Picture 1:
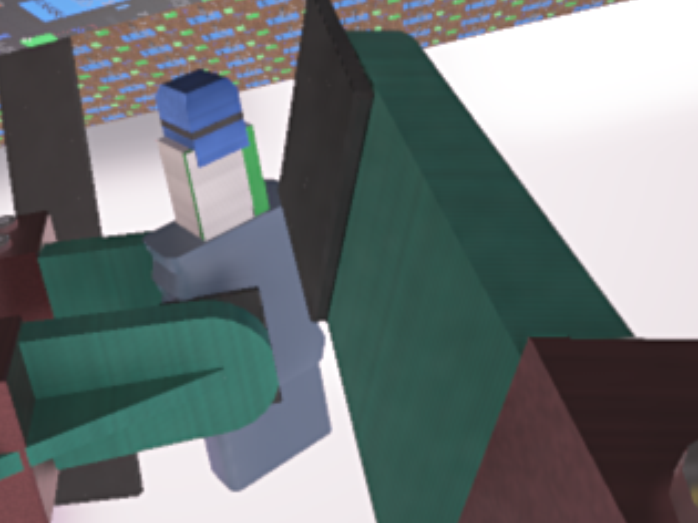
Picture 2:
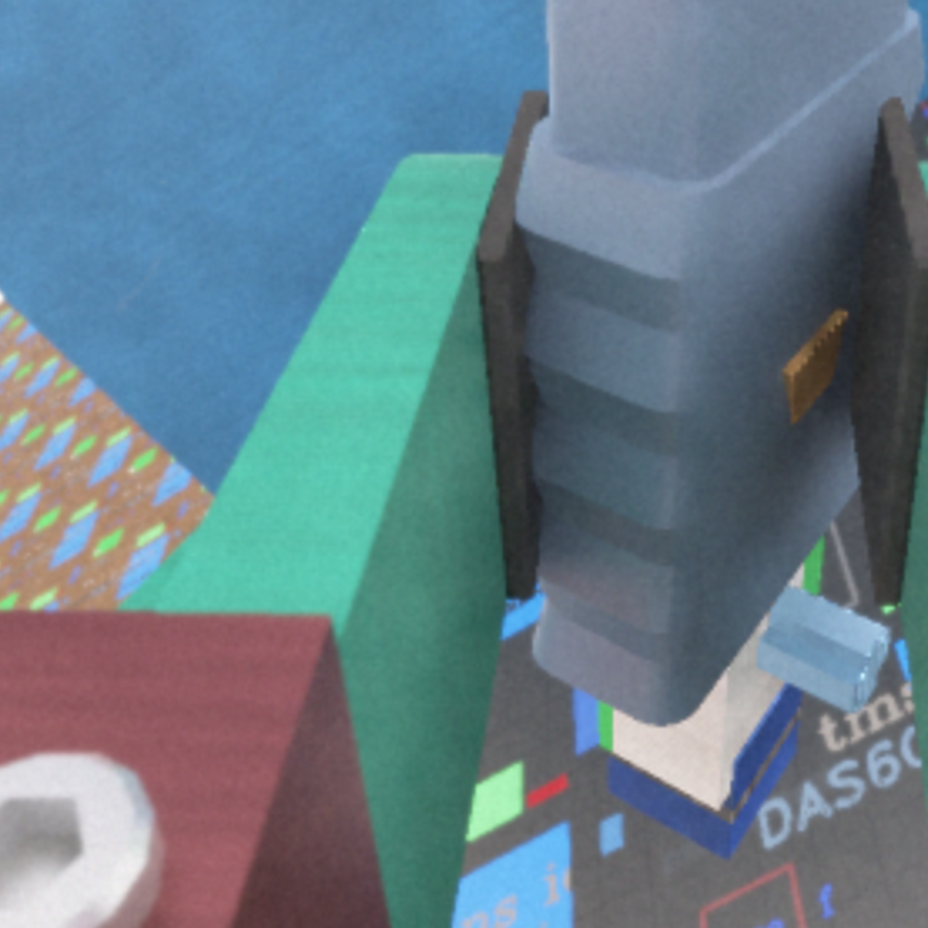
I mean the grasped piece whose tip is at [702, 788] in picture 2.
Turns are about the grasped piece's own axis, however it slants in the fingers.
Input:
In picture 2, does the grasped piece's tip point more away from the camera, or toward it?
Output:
away
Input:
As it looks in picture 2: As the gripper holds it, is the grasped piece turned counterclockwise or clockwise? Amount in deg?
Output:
clockwise, 29.9°
